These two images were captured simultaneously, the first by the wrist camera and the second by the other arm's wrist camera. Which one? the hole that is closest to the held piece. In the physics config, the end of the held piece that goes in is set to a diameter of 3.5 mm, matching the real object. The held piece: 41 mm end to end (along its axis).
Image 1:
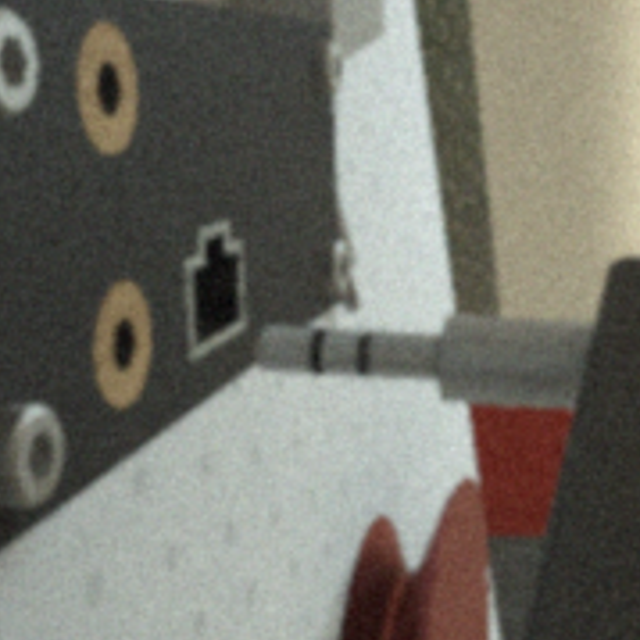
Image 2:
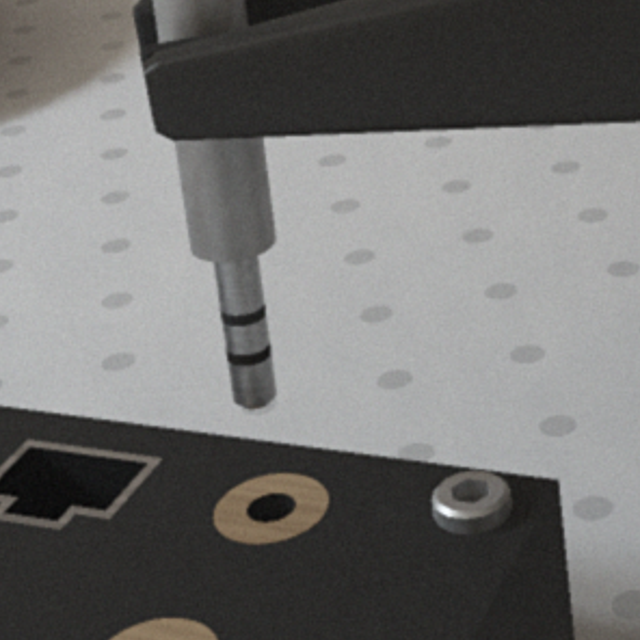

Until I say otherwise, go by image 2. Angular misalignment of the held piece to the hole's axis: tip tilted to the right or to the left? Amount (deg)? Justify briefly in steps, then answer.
Tip at (255, 401)
30 mm back along its center line: (206, 48)
If it were straight, that would be at (194, 53)
The difference has a component of 12.0 px to the right
At about 13.8 px/mm, that's 12.0 / 13.8 = 0.9 mm
Its tail end leans asin(0.9 / 30) = 2° that way, so its tip points to the left
Final answer: Left, 2 degrees
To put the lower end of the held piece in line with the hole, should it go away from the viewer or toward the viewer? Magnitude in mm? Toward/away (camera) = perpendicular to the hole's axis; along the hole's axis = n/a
0.0 mm
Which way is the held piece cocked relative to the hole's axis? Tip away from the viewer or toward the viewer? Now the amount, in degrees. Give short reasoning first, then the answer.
If it were straight, the held piece would be seen about 59° from end-on
It's seen about 60° from end-on
Its tail end leans 60 - 59 = 1° away from the viewer, so its tip points toward the viewer
Final answer: Toward, 1 degree
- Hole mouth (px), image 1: (123, 344)
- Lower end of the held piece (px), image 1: (259, 348)
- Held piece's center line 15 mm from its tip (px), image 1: (459, 358)
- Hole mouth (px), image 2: (271, 508)
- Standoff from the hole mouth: 10.2 mm
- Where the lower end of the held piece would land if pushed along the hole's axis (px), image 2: (274, 507)
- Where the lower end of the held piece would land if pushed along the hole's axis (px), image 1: (122, 346)
